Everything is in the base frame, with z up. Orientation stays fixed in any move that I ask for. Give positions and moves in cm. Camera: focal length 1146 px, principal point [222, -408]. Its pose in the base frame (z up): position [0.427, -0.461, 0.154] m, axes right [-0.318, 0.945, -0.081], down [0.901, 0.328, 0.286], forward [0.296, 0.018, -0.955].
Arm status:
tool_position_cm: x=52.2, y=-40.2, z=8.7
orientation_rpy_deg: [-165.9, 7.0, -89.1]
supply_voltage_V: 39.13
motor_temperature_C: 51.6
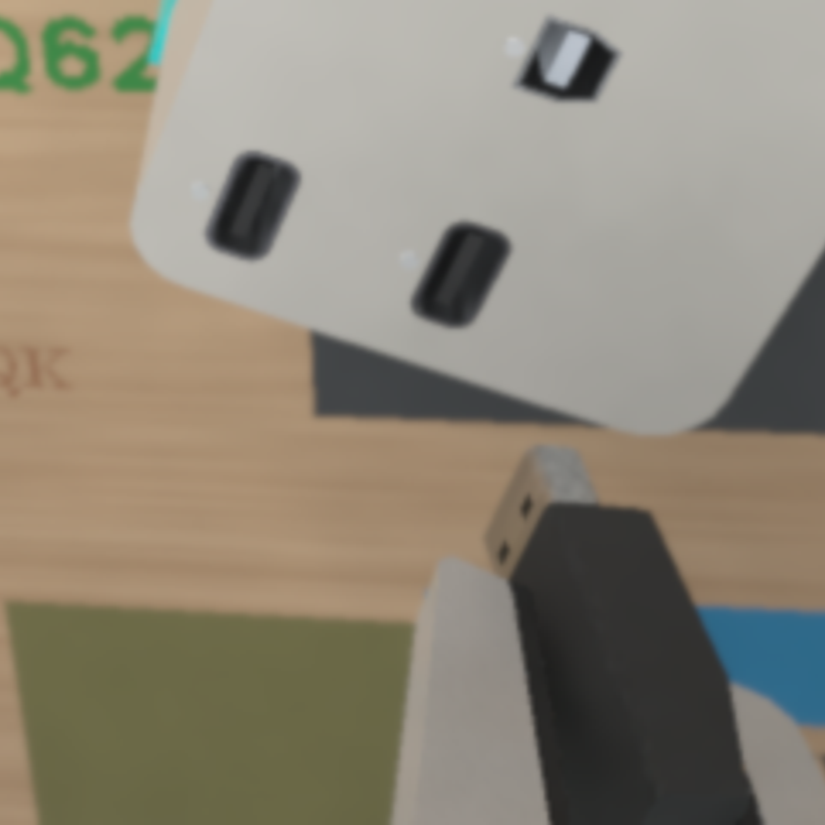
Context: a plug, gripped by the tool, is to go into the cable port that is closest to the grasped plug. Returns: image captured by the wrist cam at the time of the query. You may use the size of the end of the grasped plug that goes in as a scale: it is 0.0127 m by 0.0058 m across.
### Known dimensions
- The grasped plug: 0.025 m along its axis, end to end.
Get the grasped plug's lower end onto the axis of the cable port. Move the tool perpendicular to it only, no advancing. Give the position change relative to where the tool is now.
x=0.0, y=-0.4, z=0.0
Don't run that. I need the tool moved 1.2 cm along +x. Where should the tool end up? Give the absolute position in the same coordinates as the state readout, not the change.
x=53.4, y=-40.2, z=8.7
